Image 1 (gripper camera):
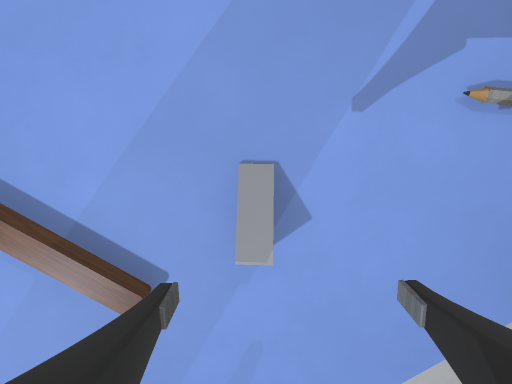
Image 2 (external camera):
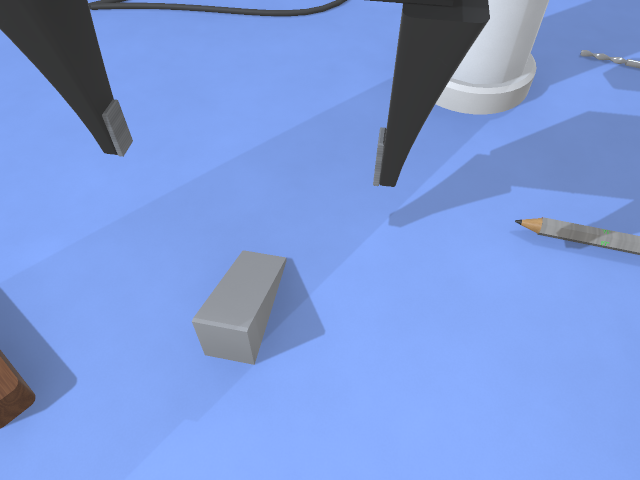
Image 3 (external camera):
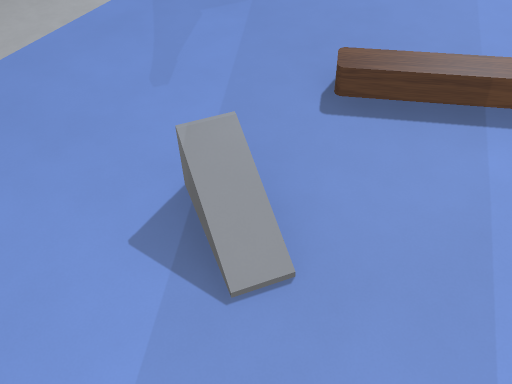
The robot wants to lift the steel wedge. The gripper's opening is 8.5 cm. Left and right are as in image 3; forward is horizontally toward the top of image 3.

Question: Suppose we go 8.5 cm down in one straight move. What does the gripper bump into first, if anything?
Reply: Nothing
